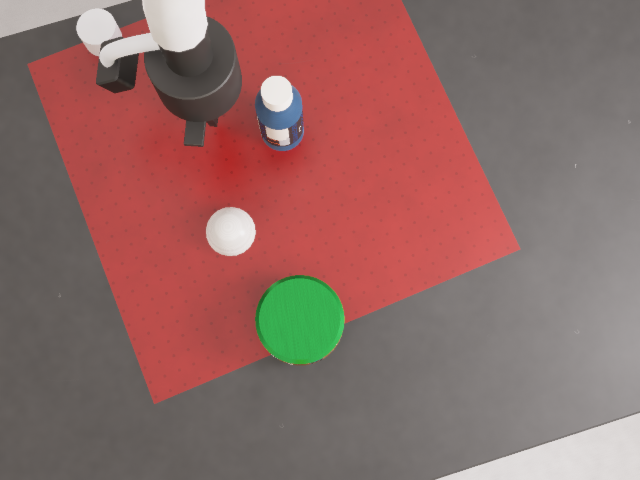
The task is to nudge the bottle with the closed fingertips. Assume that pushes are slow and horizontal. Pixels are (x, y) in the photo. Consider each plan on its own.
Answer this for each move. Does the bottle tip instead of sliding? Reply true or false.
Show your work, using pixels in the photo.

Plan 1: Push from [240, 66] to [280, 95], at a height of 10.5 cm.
Center of mass: [279, 114]
The push is 10.5 cm up, and the edge of the base is 2.2 cm past the center of mass.
Tipping takes table friction over about 0.2, and most tables have more.
Answer: true

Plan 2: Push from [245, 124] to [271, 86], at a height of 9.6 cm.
Center of mass: [279, 114]
The push is 9.6 cm up, and the edge of the base is 2.2 cm past the center of mass.
Tipping takes table friction over about 0.2, and most tables have more.
Answer: true
